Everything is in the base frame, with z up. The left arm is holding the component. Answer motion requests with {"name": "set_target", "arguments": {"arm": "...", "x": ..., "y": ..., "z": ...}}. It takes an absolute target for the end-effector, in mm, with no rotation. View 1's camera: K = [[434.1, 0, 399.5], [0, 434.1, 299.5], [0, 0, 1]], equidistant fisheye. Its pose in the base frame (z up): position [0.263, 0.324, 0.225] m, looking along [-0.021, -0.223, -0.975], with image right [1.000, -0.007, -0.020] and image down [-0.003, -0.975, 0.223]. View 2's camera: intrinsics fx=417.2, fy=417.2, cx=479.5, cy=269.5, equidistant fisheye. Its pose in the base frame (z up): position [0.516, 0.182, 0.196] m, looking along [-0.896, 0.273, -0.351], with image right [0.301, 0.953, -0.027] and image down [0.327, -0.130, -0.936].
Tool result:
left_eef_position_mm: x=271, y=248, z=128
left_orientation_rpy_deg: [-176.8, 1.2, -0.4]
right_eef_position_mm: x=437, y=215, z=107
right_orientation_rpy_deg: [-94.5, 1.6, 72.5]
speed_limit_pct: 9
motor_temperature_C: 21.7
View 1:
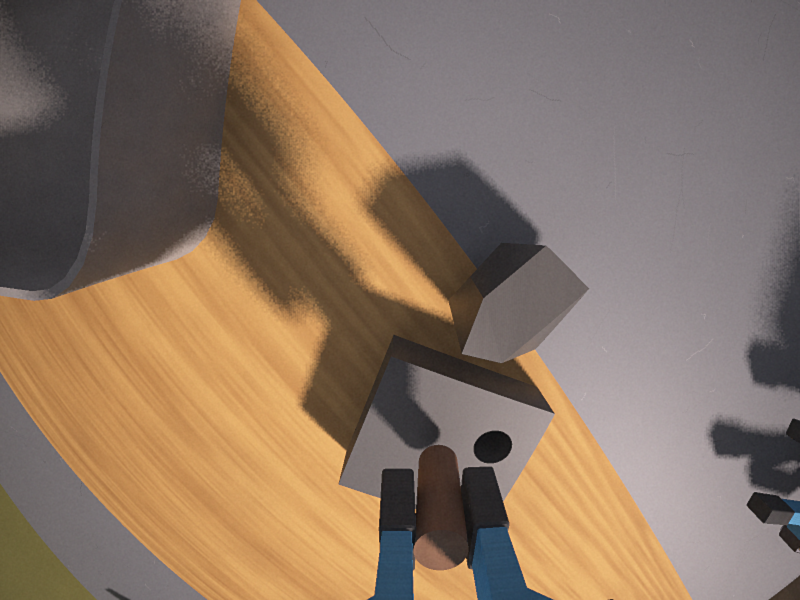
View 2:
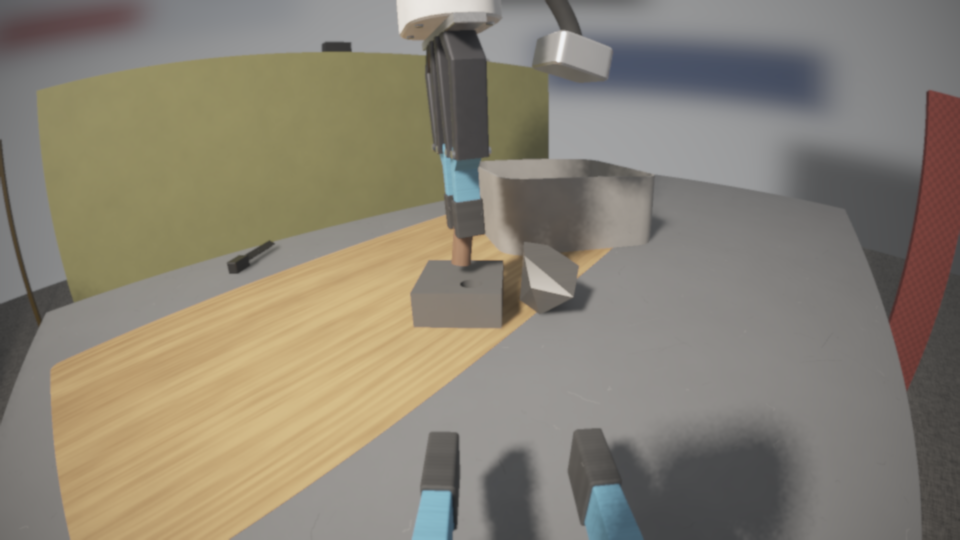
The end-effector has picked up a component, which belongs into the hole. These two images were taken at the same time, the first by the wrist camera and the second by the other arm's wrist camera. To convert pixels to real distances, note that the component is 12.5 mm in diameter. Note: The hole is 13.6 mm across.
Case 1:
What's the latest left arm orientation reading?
[-176.8, 1.2, -0.4]

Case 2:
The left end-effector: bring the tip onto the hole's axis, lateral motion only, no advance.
{"name": "set_target", "arguments": {"arm": "left", "x": 290, "y": 249, "z": 128}}
